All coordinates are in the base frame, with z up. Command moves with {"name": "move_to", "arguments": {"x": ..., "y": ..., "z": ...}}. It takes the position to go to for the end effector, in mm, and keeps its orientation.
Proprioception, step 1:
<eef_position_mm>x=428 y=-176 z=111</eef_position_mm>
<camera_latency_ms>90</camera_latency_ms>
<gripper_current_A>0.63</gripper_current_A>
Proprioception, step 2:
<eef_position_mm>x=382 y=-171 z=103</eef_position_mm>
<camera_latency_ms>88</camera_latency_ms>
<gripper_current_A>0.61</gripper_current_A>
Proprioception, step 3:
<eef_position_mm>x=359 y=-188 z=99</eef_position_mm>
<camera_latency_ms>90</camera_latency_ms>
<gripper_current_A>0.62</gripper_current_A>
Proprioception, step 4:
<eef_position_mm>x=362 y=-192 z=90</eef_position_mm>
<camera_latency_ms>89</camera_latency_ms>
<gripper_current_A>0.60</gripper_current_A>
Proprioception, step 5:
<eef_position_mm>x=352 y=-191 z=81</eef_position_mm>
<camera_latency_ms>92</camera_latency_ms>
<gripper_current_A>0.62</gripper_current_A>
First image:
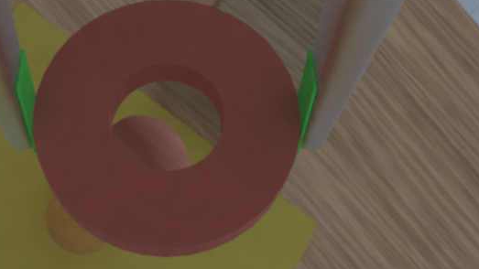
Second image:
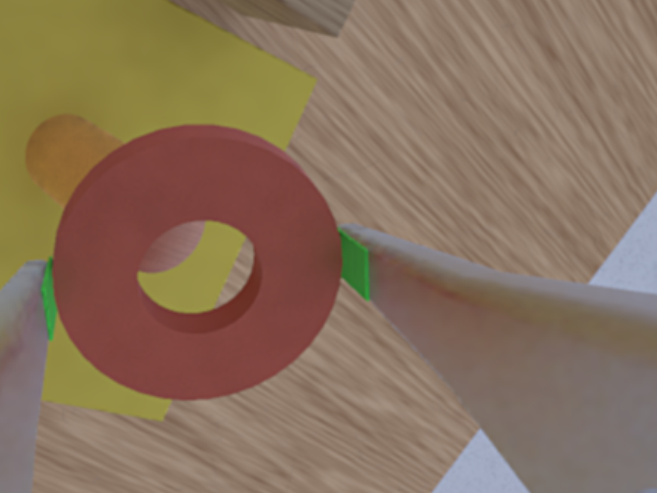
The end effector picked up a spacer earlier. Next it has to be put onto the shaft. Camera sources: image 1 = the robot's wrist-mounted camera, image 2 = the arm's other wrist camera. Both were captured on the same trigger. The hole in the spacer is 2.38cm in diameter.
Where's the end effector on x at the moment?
352

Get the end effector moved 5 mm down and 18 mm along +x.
{"name": "move_to", "arguments": {"x": 370, "y": -191, "z": 76}}

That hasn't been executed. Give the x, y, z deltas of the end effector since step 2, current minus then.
x=-30 y=-20 z=-22
